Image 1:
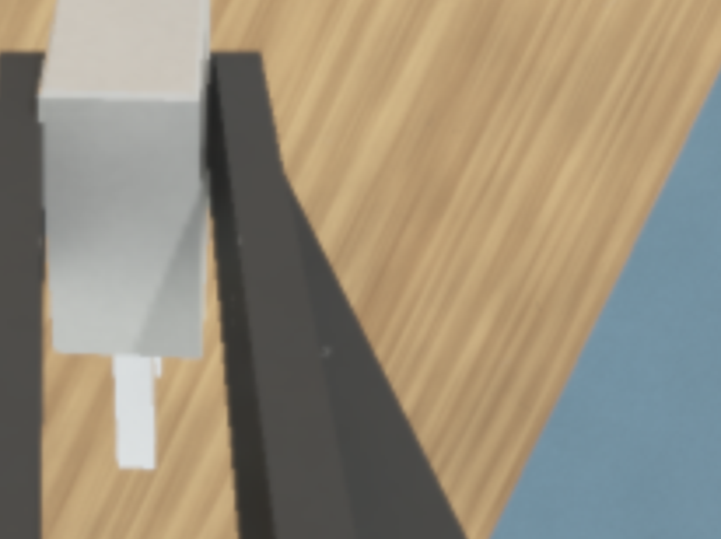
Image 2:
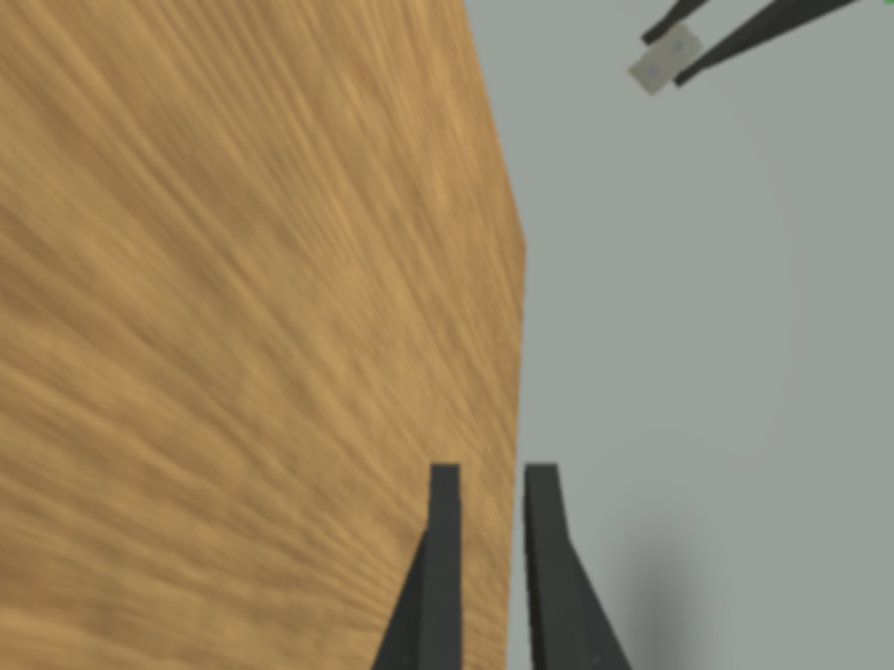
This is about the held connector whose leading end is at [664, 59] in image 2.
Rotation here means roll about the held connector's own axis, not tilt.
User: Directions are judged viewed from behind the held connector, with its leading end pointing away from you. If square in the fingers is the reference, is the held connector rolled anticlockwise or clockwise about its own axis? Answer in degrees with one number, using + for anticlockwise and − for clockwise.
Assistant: -5.8
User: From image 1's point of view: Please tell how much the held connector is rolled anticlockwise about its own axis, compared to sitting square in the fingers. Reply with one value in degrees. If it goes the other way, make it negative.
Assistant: -5.8
